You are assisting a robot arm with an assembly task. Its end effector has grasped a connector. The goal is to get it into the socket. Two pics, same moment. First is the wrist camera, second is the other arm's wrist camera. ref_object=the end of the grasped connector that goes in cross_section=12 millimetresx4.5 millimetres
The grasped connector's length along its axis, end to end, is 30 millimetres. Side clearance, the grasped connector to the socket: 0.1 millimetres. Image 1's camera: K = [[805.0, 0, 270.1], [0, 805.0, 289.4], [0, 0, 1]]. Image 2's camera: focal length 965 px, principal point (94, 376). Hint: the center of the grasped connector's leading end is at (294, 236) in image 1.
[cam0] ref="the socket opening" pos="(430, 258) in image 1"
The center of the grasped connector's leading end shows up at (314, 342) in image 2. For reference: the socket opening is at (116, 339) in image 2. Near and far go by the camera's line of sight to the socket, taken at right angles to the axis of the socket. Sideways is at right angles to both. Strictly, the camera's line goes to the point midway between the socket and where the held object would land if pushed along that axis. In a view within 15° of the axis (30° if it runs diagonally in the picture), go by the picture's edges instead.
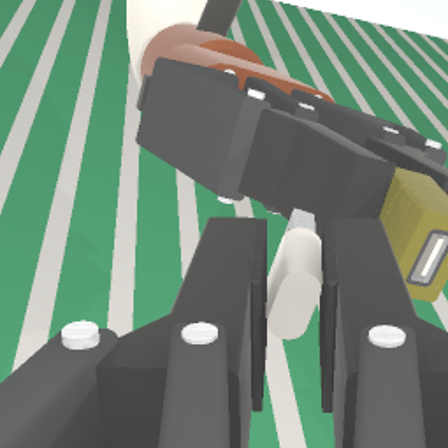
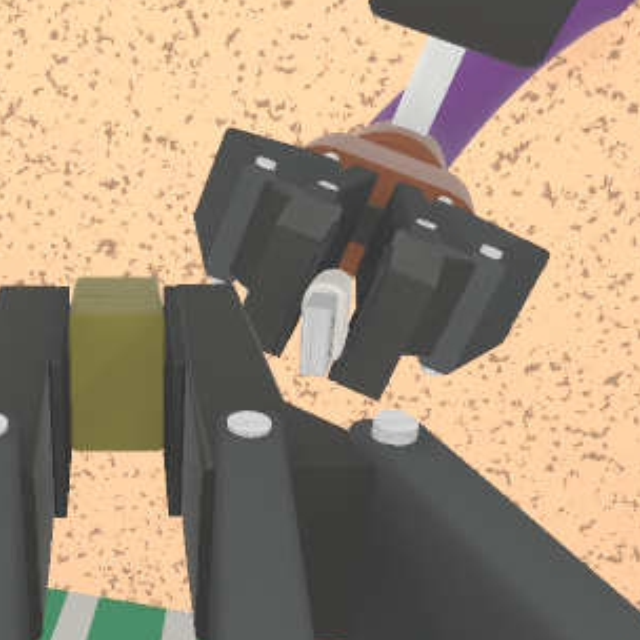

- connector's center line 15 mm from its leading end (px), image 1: (294, 268)
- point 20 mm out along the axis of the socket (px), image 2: (116, 310)
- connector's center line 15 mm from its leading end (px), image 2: (324, 321)
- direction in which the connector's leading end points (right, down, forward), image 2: [-0.32, 0.29, -0.90]
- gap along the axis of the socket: 0.8 mm
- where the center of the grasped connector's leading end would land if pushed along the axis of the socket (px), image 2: (315, 344)
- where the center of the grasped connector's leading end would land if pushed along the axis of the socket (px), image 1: (293, 234)
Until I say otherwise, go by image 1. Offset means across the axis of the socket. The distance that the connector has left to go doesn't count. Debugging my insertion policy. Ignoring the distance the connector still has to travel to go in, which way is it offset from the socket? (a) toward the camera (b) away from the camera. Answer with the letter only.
a
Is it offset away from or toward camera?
Toward
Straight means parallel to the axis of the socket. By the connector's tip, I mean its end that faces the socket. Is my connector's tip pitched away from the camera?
Yes.
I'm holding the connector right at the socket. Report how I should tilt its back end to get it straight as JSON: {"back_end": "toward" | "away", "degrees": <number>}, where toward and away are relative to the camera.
{"back_end": "away", "degrees": 14}
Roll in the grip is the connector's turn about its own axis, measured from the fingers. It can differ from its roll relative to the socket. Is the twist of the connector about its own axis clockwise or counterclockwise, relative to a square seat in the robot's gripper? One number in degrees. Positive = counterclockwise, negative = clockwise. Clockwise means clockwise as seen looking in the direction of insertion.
-18
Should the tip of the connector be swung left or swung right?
It should be swung left.
